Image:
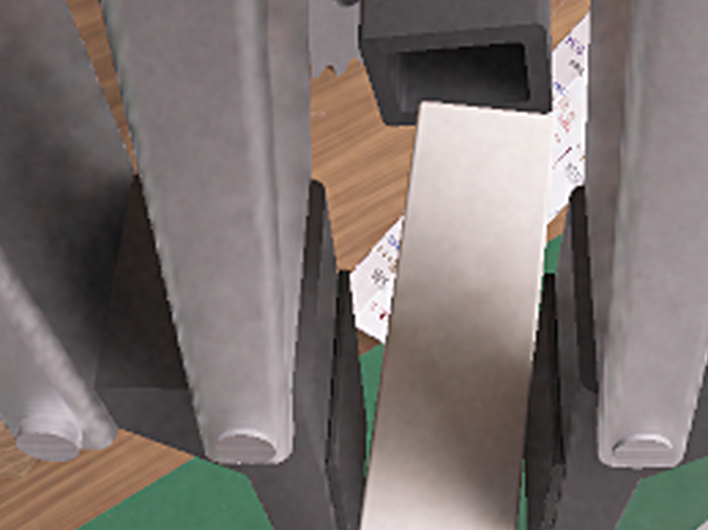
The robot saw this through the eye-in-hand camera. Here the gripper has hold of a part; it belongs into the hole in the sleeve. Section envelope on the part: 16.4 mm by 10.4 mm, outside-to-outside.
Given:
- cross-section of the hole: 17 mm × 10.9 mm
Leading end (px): (487, 130)
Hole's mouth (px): (459, 78)
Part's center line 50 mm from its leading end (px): (440, 518)
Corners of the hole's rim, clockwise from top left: (383, 53), (523, 41), (531, 102), (400, 112)
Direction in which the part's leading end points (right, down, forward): [0.10, -0.95, 0.30]
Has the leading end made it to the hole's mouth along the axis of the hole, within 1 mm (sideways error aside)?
No
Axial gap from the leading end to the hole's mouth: 7.0 mm
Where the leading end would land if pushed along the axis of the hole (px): (487, 83)
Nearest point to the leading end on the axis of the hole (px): (459, 126)
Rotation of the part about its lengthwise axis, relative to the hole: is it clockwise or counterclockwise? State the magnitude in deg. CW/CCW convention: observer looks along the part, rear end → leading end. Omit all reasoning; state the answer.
Clockwise, 9°
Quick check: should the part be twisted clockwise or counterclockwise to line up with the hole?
counterclockwise
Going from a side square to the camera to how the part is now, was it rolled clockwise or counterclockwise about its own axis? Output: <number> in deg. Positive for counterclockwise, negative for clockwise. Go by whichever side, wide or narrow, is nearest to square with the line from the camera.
2
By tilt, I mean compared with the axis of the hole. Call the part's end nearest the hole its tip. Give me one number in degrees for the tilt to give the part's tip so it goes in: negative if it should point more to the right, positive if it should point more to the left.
+6°
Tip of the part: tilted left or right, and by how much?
Right by 6°
